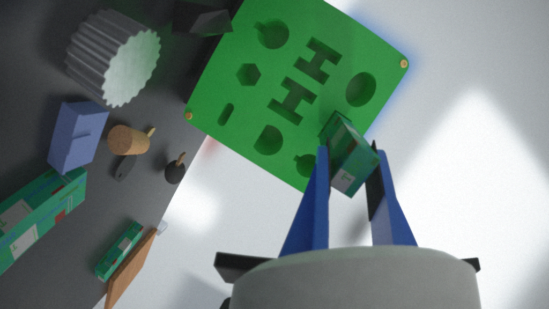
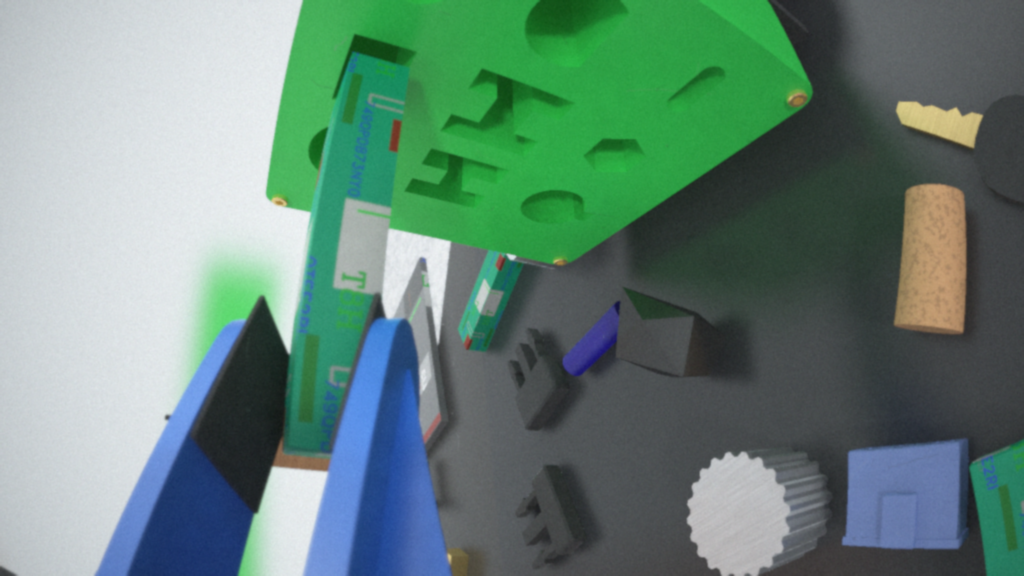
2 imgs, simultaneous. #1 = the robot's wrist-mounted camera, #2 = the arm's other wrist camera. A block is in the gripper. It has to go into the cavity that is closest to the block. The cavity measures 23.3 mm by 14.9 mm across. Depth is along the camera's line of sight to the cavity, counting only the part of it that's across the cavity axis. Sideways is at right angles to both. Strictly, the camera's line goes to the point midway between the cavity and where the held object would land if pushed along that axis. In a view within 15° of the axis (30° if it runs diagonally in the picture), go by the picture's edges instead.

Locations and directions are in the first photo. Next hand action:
It's lined up and straight, so slide it straight in.
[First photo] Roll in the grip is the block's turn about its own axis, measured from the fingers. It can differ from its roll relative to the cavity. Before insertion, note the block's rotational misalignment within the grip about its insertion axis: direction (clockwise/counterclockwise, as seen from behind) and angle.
Clockwise, 30°
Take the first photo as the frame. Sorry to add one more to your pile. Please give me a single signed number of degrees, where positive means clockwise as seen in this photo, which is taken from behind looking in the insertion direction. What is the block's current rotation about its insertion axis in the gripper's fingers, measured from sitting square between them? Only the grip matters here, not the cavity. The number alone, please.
30
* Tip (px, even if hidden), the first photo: [335, 129]
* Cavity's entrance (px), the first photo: [334, 128]
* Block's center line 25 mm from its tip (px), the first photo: [339, 138]
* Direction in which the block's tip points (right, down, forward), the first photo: [0.11, -0.30, 0.95]
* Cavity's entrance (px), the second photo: [371, 76]
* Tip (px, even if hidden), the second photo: [368, 89]
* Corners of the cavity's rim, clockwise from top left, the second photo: [354, 33], [417, 51], [387, 113], [331, 99]
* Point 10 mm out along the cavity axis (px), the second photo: [365, 106]
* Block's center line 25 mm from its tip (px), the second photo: [352, 176]
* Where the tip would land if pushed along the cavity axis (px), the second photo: [371, 76]
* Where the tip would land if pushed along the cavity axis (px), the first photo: [334, 128]
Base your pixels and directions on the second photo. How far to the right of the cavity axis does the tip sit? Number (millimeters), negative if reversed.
0.0
